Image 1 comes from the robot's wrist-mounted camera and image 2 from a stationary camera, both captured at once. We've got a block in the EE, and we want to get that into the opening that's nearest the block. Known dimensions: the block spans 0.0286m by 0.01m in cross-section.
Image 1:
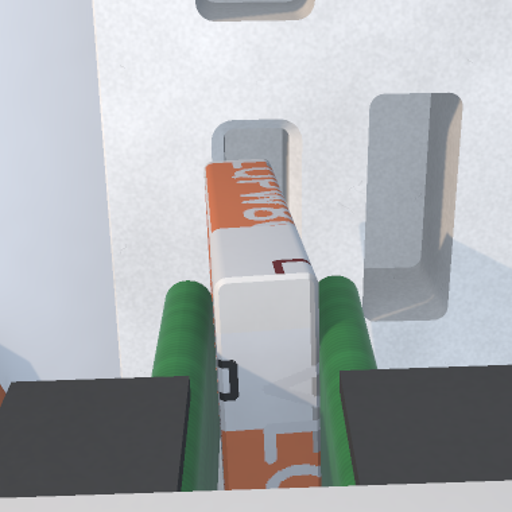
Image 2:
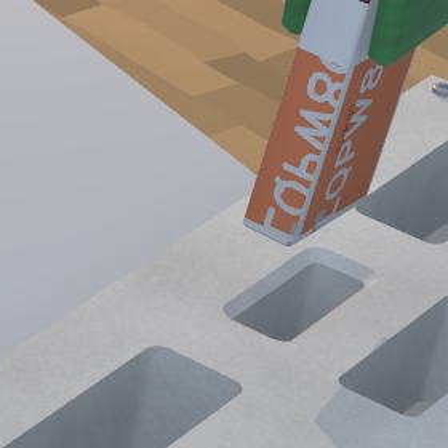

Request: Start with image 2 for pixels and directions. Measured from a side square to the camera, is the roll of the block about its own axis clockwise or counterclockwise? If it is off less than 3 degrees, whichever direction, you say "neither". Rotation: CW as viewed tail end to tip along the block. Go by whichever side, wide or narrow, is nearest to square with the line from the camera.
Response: clockwise
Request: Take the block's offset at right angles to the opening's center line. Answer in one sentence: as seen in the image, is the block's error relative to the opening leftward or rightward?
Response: Its error is leftward.
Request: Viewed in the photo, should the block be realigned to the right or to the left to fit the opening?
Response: Right
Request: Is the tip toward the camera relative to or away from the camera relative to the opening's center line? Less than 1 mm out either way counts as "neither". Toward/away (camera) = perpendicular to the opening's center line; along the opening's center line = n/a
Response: away
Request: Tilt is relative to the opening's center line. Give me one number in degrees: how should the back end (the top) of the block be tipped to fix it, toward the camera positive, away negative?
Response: +3°
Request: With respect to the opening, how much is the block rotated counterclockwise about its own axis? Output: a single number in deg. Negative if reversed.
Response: 1
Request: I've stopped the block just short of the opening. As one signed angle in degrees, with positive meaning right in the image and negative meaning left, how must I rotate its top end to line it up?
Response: -4°
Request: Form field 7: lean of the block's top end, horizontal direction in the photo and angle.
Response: Right, 4°
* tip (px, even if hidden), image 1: (241, 250)
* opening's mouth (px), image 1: (257, 216)
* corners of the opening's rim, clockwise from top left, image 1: (223, 132), (290, 130), (289, 293), (227, 295)
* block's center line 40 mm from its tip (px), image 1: (262, 367)
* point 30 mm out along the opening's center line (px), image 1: (264, 293)
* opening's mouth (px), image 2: (301, 293)
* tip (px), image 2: (304, 212)
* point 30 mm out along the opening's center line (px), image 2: (337, 143)
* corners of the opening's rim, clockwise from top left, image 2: (230, 311), (317, 251), (370, 274), (284, 337)
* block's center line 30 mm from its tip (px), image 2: (355, 56)
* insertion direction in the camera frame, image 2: [-0.06, 0.81, 0.59]
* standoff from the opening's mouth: 15 mm
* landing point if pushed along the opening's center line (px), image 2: (287, 286)
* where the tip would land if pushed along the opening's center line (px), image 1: (239, 215)
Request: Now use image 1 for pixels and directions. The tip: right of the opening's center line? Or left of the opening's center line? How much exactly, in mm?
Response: left, 3 mm
